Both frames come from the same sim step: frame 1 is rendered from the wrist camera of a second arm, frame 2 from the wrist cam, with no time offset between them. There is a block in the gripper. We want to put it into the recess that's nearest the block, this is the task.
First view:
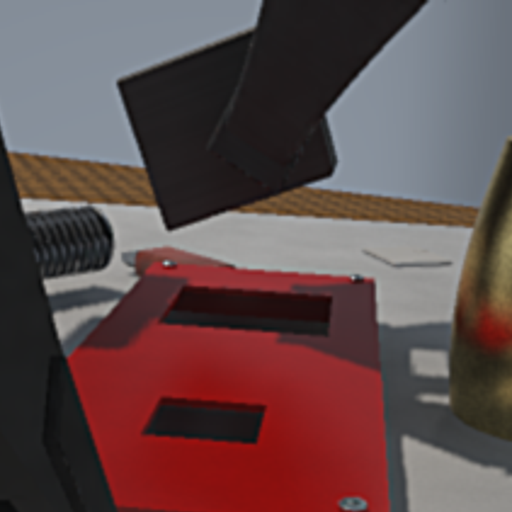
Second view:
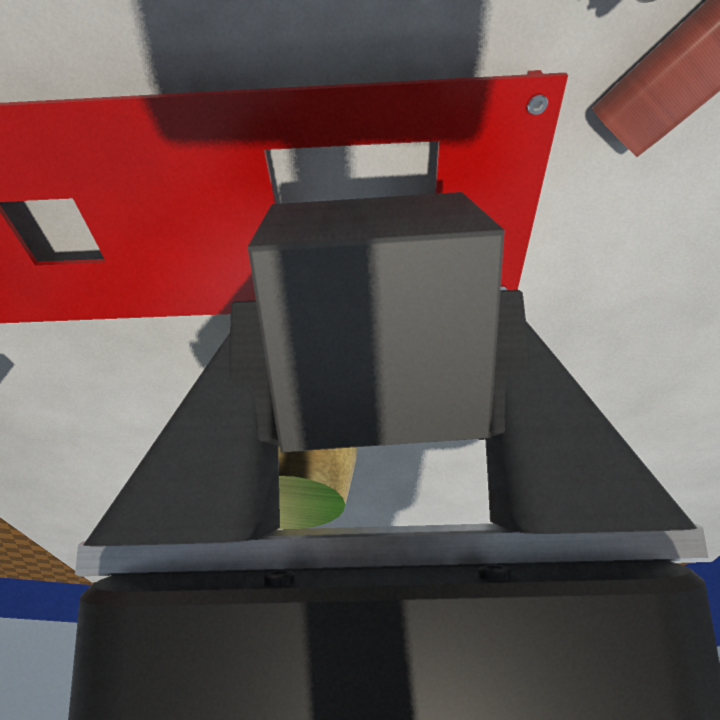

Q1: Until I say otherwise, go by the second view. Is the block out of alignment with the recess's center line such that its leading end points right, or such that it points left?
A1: Left
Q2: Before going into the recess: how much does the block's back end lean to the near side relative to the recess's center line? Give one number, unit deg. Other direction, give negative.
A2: 21.2
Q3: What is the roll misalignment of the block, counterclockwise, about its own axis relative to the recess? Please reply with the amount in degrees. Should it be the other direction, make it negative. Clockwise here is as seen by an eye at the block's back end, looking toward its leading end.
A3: 0.0
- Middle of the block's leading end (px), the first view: [257, 196]
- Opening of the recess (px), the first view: [250, 308]
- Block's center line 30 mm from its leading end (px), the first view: [218, 63]
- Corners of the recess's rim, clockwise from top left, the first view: [183, 285], [332, 296], [328, 336], [156, 323]
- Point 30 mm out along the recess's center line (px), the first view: [256, 181]
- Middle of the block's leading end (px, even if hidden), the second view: [371, 286]
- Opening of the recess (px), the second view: [356, 220]
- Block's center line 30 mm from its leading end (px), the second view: [380, 346]
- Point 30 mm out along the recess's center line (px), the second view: [356, 298]
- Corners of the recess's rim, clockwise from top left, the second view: [264, 150], [439, 141], [430, 276], [290, 282]
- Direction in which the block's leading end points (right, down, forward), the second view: [-0.04, -0.45, 0.89]
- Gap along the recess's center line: 26.2 mm
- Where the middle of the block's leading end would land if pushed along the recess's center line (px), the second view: [369, 219]
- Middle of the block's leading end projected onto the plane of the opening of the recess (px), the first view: [252, 305]
